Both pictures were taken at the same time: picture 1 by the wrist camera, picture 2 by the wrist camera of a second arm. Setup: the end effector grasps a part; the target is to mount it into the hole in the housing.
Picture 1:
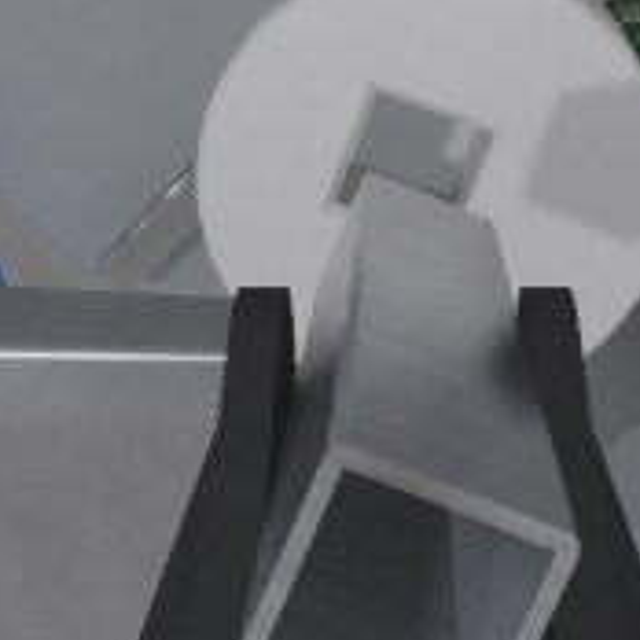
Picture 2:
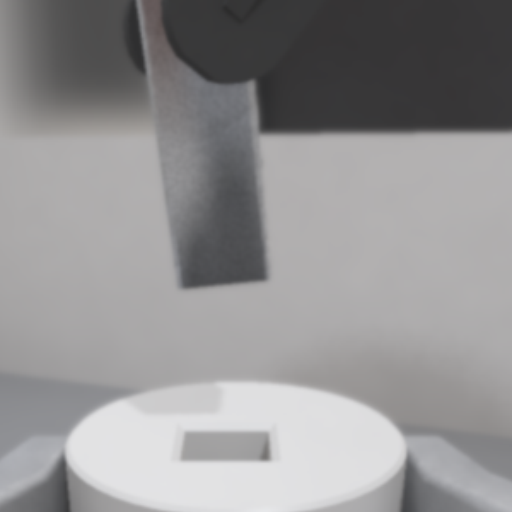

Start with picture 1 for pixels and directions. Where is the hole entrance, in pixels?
(414, 171)

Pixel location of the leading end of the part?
(405, 260)

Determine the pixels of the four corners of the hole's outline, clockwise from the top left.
(376, 93), (495, 137), (450, 247), (334, 205)

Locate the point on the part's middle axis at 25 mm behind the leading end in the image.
(405, 339)

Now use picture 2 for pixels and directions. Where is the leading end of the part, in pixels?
(226, 275)

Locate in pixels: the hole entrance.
(226, 440)

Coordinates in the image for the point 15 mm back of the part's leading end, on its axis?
(215, 180)

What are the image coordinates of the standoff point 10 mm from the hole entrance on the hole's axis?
(226, 387)

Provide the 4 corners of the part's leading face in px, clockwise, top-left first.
(185, 270), (272, 261), (272, 280), (176, 290)

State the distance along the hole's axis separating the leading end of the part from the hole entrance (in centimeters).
2.94

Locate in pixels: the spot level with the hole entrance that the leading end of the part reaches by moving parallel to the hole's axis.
(227, 441)

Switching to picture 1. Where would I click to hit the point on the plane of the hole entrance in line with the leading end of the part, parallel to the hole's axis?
(412, 172)

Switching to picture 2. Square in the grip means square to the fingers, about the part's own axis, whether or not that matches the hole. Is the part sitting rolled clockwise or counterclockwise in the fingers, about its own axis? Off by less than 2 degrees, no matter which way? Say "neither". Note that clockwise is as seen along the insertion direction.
Clockwise

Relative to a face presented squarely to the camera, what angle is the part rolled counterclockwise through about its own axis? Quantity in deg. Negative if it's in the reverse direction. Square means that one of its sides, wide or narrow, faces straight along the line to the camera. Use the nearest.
-4

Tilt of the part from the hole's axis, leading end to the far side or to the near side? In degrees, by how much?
1 degree to the far side

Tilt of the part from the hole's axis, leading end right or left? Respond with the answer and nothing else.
Right

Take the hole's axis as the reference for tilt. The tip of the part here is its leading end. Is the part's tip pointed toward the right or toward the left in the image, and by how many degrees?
Toward the right, 6°

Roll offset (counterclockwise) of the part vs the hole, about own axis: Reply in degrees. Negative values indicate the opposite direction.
-2
